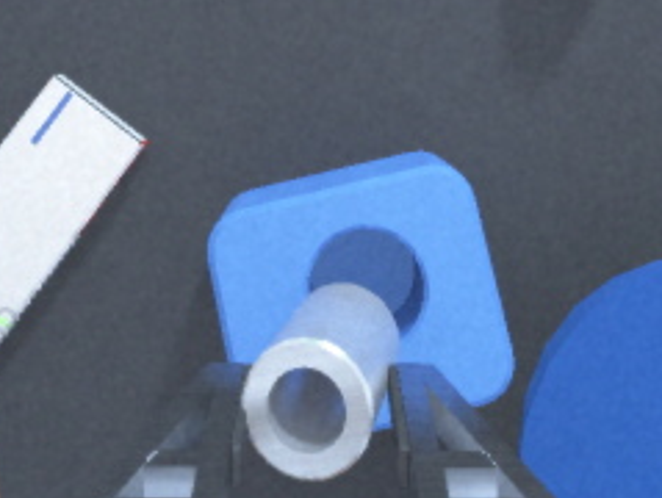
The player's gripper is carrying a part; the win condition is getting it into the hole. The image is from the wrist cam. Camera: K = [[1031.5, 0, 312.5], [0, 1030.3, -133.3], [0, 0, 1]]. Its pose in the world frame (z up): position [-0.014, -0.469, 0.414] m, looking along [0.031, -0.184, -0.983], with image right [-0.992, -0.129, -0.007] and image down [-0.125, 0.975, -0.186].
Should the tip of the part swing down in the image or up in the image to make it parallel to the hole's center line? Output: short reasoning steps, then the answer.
Tip at [344, 341]
20 mm back along its center line: [315, 392]
If it were straight, that would be at [348, 385]
The difference has a component of 8.6 px down in the image
At about 8.93 px/mm, that's 8.6 / 8.93 = 1.0 mm
Its tail end leans asin(1.0 / 20) = 3° that way, so its tip points up in the image
Answer: down
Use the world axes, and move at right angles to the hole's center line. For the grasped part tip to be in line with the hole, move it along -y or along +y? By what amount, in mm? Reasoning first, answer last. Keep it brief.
Move right ≈ 3.5 mm, along [-0.99, -0.13, 0.00]
Move down in the image ≈ -5.0 mm, along [-0.13, 0.99, 0.00]
y: 3.5 × -0.13 + -5.0 × 0.99 = -5.4 mm
Answer: -y, 5.4 mm
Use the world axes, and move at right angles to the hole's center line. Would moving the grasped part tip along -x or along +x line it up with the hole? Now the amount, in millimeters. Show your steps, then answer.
Move right ≈ 3.5 mm, along [-0.99, -0.13, 0.00]
Move down in the image ≈ -5.0 mm, along [-0.13, 0.99, 0.00]
x: 3.5 × -0.99 + -5.0 × -0.13 = -2.8 mm
Answer: -x, 2.8 mm
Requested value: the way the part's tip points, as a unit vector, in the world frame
[-0.19, -0.07, -0.98]
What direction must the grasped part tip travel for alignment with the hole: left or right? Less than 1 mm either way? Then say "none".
right
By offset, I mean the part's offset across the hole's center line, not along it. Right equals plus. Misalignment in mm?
-3.5 mm
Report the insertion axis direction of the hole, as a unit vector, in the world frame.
[0.00, 0.00, -1.00]
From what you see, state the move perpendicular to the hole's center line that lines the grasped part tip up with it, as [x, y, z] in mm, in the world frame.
[-2.8, -5.4, 0.0]
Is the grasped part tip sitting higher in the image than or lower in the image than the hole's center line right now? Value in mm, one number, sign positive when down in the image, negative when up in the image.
5.0
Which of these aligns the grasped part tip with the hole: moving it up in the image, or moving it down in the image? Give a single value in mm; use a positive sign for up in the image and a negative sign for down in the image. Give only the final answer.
5.0
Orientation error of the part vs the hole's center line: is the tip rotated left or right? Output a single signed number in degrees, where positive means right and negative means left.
11
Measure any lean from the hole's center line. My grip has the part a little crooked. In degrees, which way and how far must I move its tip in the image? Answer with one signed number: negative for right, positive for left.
11°
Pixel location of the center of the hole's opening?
[366, 290]
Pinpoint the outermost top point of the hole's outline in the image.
[365, 229]
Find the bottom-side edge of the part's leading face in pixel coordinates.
[345, 400]
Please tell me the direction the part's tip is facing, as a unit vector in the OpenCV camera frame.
[0.20, 0.13, 0.97]
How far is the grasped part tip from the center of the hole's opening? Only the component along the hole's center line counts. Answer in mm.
Can't tell exactly from nearly end-on: probably 0 to 13 mm. A side view would help.
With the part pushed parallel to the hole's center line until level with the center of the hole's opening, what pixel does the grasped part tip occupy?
[343, 326]
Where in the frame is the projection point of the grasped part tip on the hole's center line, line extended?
[368, 303]
